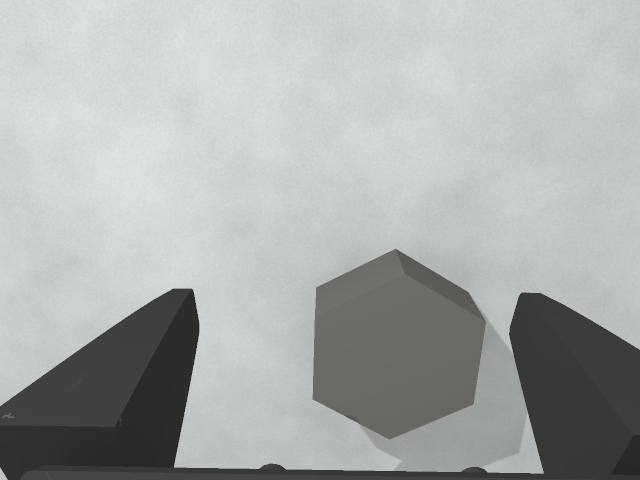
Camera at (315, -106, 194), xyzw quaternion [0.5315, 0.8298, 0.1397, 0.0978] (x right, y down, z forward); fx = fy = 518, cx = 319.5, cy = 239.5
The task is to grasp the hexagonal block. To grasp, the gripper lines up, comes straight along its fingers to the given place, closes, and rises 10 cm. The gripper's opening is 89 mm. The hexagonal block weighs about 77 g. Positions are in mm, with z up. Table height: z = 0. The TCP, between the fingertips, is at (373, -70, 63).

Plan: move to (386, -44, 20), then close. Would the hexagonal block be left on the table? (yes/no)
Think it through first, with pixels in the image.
Open fingertips: (278, 309) and (516, 313)
Their height above the table: 20 mm
Way in: clear.
The fingers overlap it by 7 mm from their tips.
Width at the pads: 61 mm
Once gripped, the pads press on it head-on.
Weight: about 77 g
Center of mass: (392, 344)
The pads can hold that.
Answer: no

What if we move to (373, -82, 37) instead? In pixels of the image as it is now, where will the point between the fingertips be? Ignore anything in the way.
(318, 258)

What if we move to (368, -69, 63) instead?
(365, 298)
